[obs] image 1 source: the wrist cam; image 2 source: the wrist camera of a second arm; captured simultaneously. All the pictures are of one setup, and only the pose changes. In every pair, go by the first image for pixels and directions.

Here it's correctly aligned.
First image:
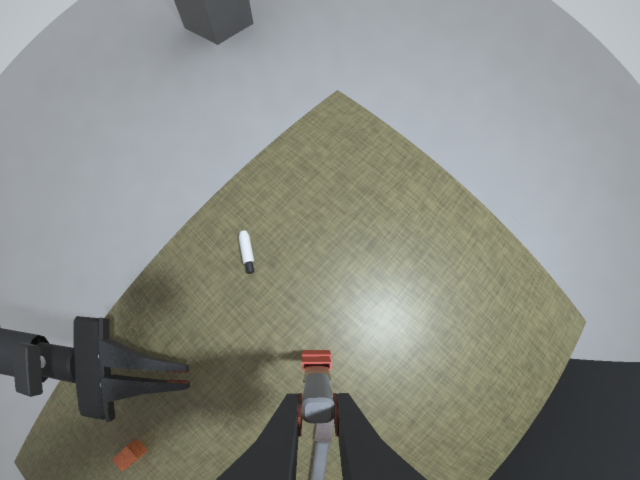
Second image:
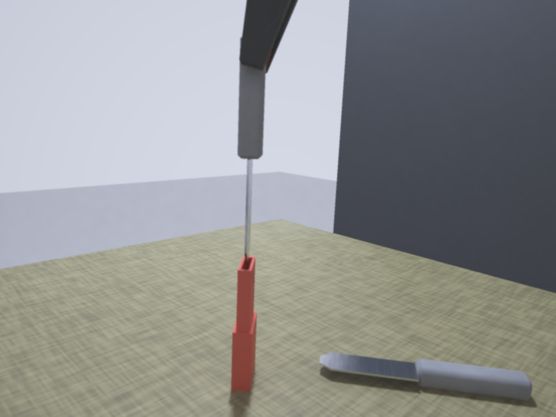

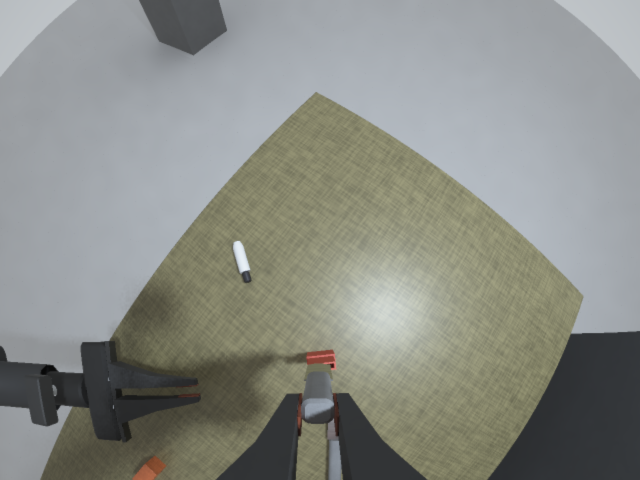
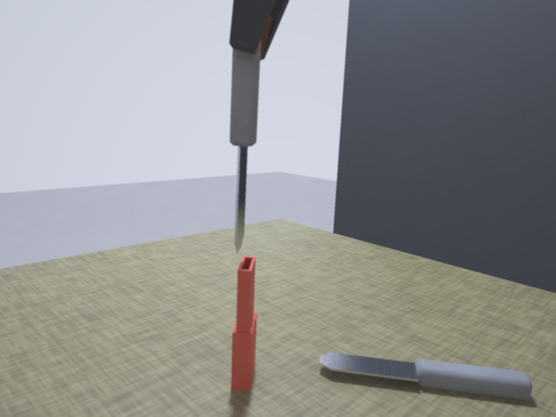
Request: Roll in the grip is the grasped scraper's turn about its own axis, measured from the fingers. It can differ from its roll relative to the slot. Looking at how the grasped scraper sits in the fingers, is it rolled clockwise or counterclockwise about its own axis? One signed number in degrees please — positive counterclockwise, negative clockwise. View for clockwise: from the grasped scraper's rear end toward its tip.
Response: 0.0
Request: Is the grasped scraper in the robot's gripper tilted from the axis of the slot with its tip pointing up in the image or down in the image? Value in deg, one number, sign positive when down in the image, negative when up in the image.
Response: -0.9
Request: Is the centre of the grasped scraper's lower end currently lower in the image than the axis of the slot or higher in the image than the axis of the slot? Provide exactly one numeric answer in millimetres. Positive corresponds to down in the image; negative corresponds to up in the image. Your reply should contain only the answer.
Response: -4.7
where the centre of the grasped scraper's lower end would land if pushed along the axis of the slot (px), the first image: (318, 362)
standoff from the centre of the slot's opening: 8.9 mm

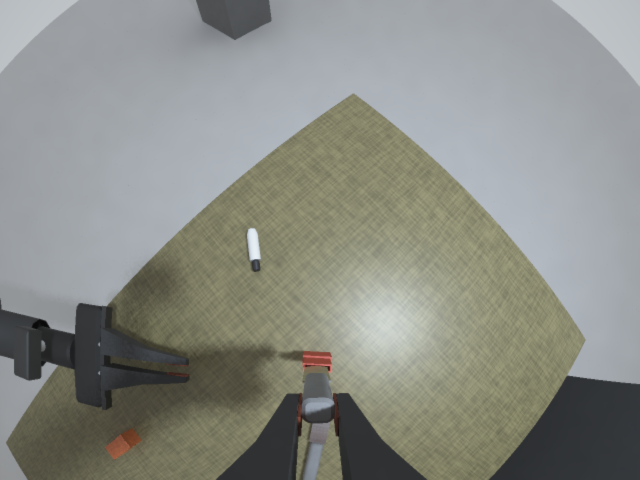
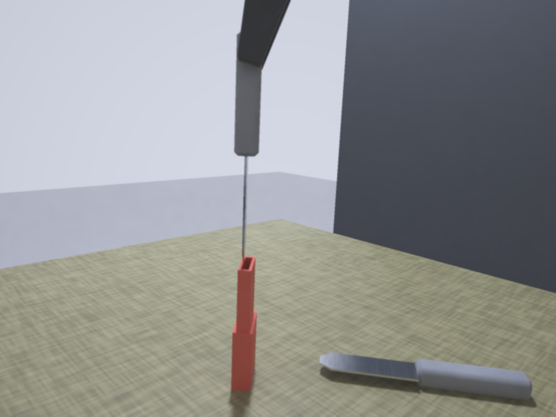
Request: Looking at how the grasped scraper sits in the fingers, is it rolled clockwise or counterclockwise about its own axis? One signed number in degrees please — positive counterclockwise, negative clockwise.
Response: 0.0
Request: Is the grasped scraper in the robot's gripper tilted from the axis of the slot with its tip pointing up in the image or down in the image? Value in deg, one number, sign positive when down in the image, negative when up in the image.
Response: 0.0
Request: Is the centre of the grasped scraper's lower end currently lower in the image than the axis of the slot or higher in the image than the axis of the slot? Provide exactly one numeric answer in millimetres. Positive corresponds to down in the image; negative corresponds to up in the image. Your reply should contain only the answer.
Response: -2.1
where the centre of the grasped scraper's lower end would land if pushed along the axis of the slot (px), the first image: (315, 365)
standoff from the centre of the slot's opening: 2.9 mm

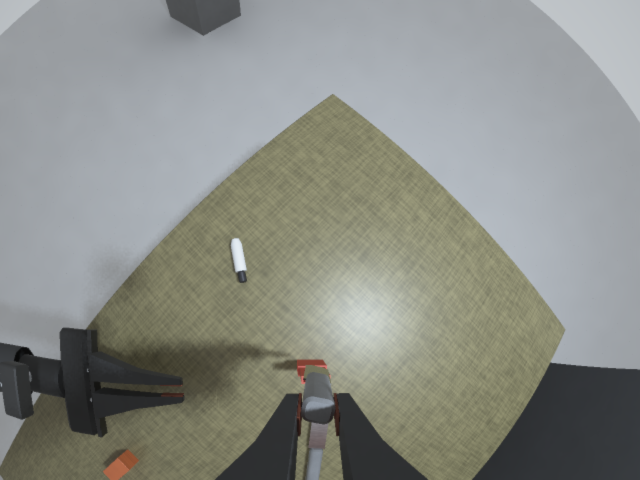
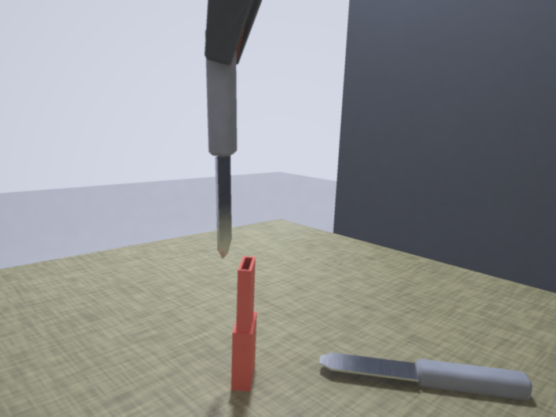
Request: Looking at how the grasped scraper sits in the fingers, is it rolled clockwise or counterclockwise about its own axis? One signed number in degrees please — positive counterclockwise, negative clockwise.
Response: -12.5
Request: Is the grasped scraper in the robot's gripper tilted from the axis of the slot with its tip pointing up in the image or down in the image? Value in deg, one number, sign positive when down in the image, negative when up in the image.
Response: 1.2
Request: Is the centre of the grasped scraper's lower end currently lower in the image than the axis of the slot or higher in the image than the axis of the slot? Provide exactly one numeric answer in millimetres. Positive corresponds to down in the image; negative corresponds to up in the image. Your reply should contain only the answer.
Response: -14.0
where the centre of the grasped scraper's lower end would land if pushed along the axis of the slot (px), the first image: (316, 365)
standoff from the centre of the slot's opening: 3.7 mm
